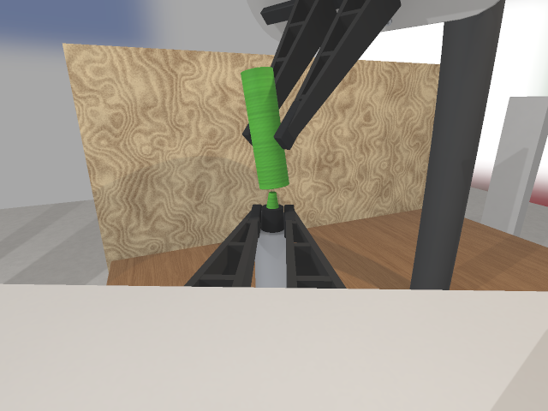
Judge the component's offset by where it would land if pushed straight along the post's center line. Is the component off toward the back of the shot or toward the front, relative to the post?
Toward the back

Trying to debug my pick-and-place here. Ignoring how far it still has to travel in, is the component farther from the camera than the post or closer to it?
Farther

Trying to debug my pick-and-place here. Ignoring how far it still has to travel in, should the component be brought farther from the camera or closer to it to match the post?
Closer

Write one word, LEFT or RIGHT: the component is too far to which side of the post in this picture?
RIGHT

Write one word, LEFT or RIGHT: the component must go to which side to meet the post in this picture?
LEFT

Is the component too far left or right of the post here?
right

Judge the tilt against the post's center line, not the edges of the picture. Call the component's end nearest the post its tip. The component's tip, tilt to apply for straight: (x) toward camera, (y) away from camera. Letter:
y

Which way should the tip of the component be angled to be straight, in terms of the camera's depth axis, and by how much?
Away from the camera, 5.7°

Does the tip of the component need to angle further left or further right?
Further left

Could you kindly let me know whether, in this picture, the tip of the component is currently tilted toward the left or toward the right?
The tip is tilted toward the right.

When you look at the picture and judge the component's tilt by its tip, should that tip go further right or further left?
The tip should go further left.
